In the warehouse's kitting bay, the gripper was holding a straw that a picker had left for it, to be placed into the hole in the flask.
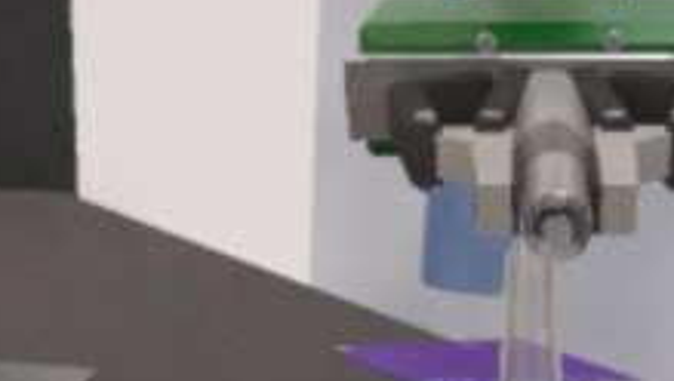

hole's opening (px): (557, 228)
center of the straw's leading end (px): (530, 260)
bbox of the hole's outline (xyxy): [532, 202, 582, 253]
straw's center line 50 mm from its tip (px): (530, 371)
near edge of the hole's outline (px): (556, 202)
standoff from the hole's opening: 18.4 mm
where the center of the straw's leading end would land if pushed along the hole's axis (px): (530, 229)
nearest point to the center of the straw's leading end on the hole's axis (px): (559, 259)
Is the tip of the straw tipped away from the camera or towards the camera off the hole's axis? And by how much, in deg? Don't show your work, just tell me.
0°
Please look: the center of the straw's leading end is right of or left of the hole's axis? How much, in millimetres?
left, 5.3 mm
